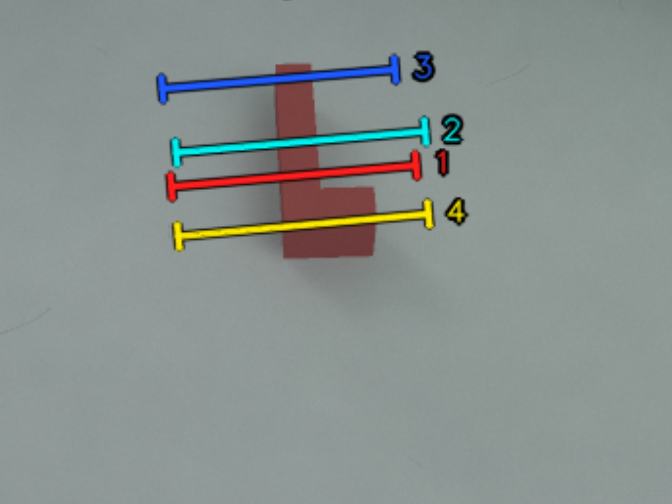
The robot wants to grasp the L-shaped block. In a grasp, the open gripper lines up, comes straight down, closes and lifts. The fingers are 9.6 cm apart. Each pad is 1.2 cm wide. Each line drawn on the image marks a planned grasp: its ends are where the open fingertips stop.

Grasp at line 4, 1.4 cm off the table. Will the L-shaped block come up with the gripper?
Yes.
